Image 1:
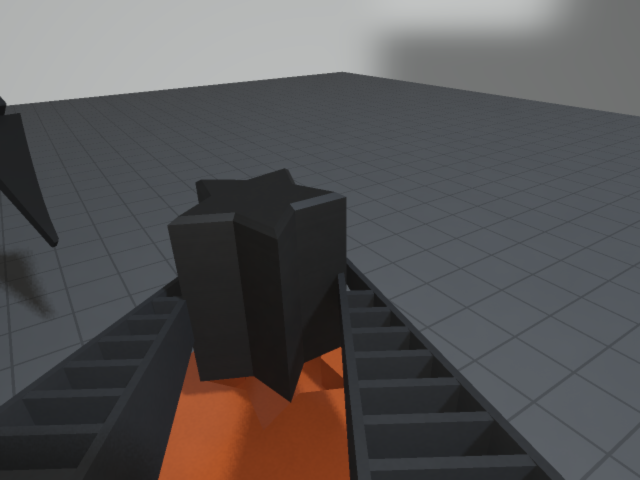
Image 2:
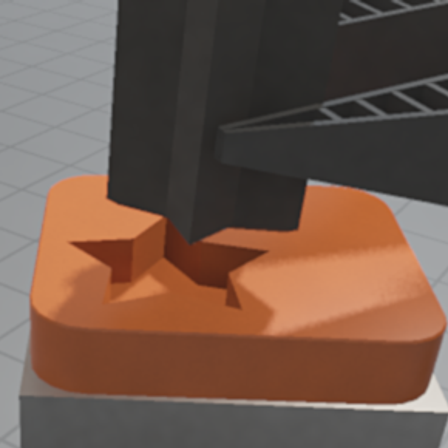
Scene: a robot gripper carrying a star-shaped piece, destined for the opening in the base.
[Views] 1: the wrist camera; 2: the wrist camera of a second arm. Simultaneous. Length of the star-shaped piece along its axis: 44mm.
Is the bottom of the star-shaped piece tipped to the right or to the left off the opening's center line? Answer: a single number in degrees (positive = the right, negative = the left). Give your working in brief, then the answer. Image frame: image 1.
Bottom at [271, 350]
30 mm back along its center line: [261, 250]
If it were straight, that would be at [262, 249]
The difference has a component of 1.7 px to the left
At about 4.36 px/mm, that's 1.7 / 4.36 = 0.4 mm
Its back end leans asin(0.4 / 30) = 1° that way, so its bottom points to the right
Answer: 1

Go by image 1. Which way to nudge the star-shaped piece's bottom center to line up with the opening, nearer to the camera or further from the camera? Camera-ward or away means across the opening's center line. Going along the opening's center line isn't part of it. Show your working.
Image 1: bottom at [271, 350], opening at [278, 365]
Image 2: bottom at [205, 207], opening at [169, 261]
Let g be the gap along the axis, d the offset away from image 1's camera, and s the offset to the right in image 1
s ≈ -1.7 mm
In image 1 it looks 4.0 mm out along the axis: 0.74 g + 0.67 d + 0.01 s = 4.0
In image 2 it looks 11.0 mm out along the axis: 0.89 g - 0.26 d + 0.38 s = 11.0
Solving: g = 11.2 mm, d = -6.4 mm
Answer: Further

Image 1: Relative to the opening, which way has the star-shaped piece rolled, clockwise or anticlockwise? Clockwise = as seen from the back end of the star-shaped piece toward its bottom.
Anticlockwise
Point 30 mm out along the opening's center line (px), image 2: [181, 114]
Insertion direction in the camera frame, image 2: [-0.05, 0.80, 0.60]
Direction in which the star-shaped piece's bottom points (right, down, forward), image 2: [-0.08, 0.79, 0.60]
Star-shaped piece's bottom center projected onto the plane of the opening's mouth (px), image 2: [200, 259]
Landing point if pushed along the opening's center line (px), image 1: [274, 382]
